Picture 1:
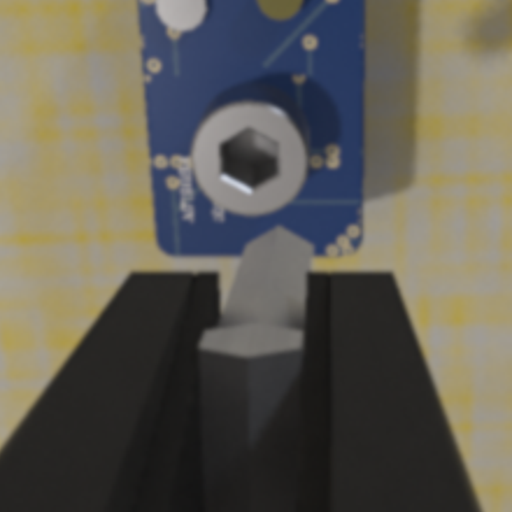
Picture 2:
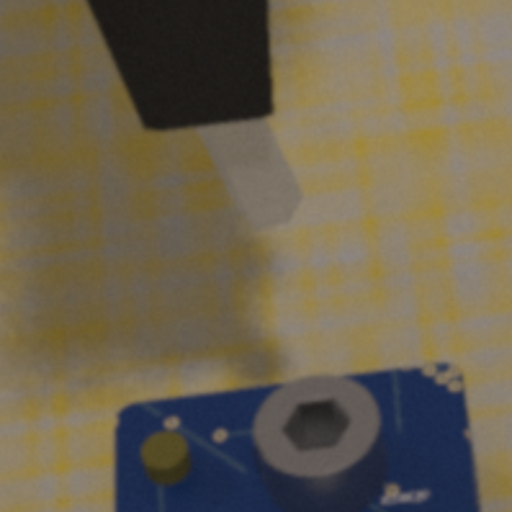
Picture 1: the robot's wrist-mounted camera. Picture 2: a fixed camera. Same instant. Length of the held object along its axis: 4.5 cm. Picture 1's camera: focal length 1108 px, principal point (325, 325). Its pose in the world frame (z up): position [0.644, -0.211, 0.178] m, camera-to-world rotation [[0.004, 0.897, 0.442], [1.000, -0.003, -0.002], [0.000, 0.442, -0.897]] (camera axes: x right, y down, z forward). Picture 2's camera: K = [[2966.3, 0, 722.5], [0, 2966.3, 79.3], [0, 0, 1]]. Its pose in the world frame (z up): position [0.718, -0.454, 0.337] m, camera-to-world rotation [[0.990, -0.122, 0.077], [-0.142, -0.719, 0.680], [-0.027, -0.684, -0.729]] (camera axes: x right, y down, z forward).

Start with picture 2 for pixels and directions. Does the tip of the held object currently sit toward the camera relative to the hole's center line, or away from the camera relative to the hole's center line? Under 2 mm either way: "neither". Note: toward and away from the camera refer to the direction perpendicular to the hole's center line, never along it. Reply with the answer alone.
Away

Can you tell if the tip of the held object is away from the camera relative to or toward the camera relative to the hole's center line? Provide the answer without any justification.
Away

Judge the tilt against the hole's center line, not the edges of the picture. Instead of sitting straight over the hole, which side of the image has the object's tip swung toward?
Right

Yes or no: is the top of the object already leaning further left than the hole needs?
yes
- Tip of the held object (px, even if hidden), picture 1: (279, 262)
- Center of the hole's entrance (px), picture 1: (249, 160)
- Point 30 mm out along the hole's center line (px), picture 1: (233, 243)
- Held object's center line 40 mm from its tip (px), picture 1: (254, 387)
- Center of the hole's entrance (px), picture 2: (316, 422)
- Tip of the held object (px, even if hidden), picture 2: (272, 206)
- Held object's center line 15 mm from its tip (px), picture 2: (232, 126)
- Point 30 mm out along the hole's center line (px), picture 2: (284, 273)
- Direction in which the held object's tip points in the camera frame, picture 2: [0.20, 0.65, 0.74]
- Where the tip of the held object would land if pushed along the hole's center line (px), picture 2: (311, 389)
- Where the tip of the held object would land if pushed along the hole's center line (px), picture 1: (289, 158)

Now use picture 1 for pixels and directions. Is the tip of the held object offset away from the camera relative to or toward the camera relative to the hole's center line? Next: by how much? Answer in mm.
Toward, 1.2 mm

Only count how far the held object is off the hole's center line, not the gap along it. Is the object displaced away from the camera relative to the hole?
No
